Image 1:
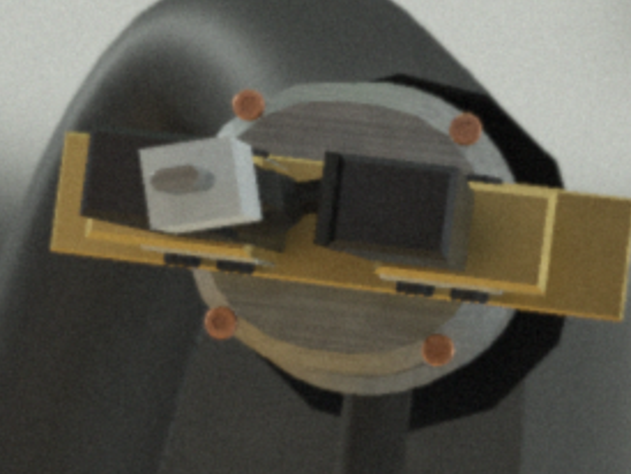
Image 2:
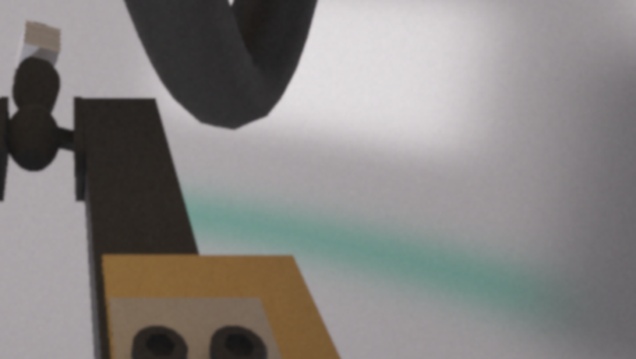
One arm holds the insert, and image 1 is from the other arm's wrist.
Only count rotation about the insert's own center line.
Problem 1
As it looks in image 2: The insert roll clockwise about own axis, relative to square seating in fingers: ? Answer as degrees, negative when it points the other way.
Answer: 16
